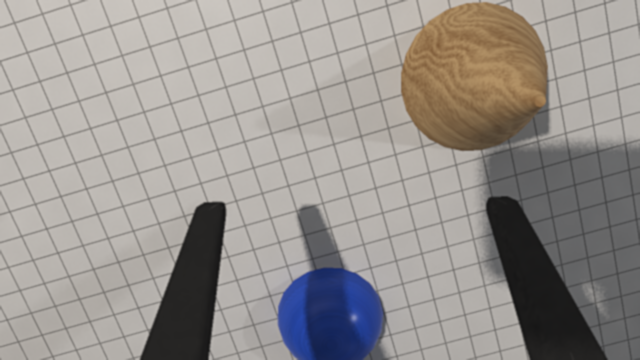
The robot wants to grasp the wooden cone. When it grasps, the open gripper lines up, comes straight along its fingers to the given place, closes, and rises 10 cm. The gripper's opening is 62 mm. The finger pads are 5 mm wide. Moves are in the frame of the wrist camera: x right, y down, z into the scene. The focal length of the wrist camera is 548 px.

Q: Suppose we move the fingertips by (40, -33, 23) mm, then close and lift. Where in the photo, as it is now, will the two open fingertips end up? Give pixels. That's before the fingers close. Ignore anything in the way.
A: (382, 85) and (603, 81)

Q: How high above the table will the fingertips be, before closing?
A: 26 mm

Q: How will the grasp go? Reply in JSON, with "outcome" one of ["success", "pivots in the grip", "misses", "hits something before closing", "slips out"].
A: {"outcome": "success"}

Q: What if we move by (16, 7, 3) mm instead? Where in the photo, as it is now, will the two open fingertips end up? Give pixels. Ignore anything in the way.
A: (292, 234) and (545, 229)

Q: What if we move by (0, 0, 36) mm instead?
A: (246, 201) and (450, 197)
